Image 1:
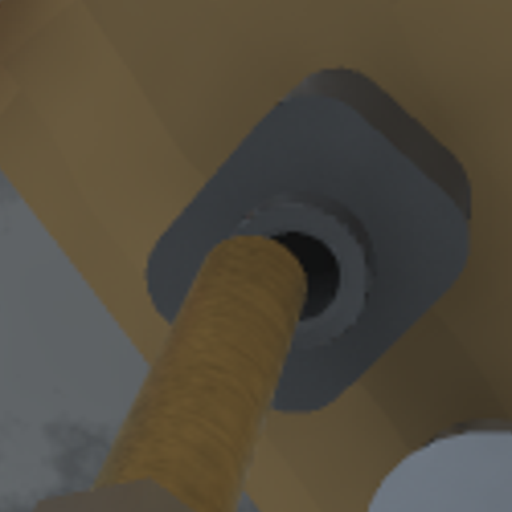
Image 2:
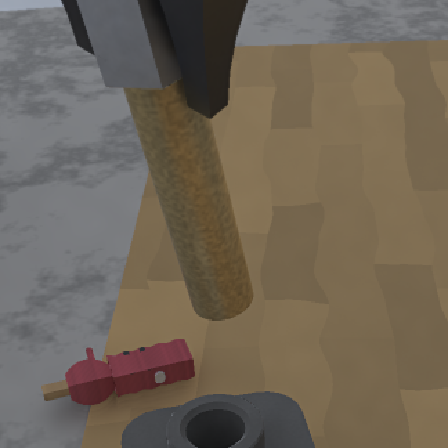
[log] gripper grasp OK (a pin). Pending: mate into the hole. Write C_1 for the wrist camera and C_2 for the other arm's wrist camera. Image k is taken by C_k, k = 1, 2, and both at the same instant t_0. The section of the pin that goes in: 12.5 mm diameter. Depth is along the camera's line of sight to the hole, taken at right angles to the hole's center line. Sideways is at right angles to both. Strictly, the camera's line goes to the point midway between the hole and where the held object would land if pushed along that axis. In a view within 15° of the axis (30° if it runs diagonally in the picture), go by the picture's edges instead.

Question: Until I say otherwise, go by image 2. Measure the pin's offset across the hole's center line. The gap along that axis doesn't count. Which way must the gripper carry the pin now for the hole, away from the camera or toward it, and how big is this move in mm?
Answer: Toward the camera, 5.8 mm.
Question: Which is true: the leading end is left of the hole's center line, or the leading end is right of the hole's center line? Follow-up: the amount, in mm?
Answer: Right, 4.2 mm
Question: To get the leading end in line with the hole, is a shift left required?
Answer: Yes
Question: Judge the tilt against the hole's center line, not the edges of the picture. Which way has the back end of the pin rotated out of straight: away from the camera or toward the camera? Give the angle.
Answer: Toward the camera, 7°
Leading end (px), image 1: (252, 285)
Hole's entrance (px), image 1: (293, 279)
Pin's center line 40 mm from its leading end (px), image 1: (172, 482)
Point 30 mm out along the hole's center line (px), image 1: (258, 347)
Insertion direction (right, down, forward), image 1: [0.20, -0.38, 0.90]
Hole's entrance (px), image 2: (215, 425)
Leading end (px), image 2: (222, 298)
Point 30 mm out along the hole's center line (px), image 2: (202, 312)
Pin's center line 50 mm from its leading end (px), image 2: (159, 73)
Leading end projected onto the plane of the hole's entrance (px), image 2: (232, 405)
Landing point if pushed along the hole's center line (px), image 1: (287, 228)
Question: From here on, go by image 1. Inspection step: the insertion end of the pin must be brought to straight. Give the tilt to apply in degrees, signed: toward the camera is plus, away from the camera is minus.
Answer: -10°
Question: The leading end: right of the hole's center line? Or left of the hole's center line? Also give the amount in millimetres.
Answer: Left, 4.1 mm
